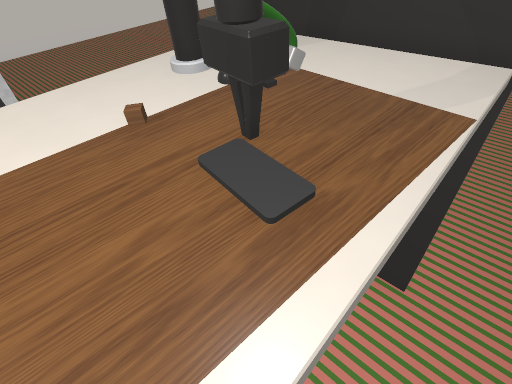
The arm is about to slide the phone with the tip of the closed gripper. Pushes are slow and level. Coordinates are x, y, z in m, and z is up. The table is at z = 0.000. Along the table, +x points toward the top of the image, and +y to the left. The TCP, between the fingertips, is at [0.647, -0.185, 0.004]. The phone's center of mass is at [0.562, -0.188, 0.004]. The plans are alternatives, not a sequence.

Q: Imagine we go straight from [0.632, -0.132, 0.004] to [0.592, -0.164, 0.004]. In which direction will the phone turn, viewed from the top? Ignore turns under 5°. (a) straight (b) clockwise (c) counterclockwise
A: a

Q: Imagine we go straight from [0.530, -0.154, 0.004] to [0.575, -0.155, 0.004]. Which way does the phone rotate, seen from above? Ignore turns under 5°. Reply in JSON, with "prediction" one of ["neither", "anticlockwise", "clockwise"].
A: {"prediction": "clockwise"}

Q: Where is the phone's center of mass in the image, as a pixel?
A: [252, 174]
